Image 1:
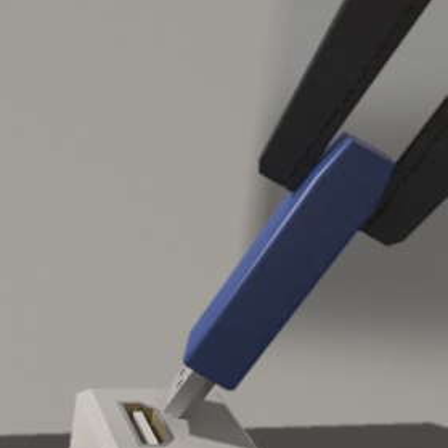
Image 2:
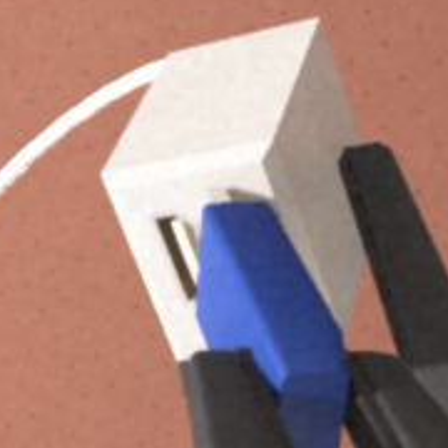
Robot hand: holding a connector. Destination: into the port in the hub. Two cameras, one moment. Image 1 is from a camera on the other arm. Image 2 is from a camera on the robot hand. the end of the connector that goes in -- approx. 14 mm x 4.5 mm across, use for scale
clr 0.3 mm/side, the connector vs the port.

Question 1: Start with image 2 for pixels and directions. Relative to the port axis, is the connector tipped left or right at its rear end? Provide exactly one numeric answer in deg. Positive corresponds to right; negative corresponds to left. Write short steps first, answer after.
Tip at [217, 230]
30 mm back along its center line: [270, 342]
If it were straight, that would be at [167, 353]
The difference has a component of 90.1 px right
At about 8.28 px/mm, that's 90.1 / 8.28 = 10.9 mm
Its rear end leans asin(10.9 / 30) = 21° that way, so its tip points left
Final answer: 21
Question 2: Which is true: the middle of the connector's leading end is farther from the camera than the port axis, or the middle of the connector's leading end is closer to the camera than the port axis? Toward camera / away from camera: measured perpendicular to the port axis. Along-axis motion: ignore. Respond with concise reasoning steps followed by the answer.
Image 2: tip at [217, 230], port at [187, 257]
Image 1: tip at [178, 404], port at [146, 423]
Let g be the gap along the axis, d the offset away from image 2's camera, and s the offset to the right in image 2
s ≈ 2.4 mm
In image 2 it looks -5.2 mm out along the axis: 0.58 g + 0.82 d - 0.01 s = -5.2
In image 1 it looks 4.0 mm out along the axis: 0.89 g - 0.43 d - 0.15 s = 4.0
Solving: g = 1.4 mm, d = -7.3 mm
Final answer: Closer
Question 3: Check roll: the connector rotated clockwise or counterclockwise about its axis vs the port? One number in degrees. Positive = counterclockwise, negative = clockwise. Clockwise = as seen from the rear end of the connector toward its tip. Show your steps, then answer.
Across its tip, its midline runs from [201, 230] to [233, 229]
Matched to the port, that would run from [202, 236] to [232, 224]
So it's rolled about 22° clockwise
Final answer: -22
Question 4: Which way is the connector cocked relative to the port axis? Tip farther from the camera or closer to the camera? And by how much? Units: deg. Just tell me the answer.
12° farther
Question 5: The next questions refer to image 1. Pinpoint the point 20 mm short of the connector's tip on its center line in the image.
[250, 307]
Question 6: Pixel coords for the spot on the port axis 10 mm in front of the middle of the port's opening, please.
[155, 369]
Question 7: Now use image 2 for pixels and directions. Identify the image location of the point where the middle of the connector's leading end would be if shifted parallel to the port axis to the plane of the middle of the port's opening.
[219, 225]
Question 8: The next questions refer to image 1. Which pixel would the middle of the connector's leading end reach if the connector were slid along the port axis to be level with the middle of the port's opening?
[176, 411]
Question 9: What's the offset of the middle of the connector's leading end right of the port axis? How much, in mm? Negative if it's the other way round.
4.6
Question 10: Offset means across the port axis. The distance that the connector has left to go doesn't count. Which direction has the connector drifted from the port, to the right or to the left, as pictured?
It has drifted to the right.
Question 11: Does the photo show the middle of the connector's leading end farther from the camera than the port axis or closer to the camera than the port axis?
Farther
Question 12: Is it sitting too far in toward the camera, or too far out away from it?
Too far out away from it
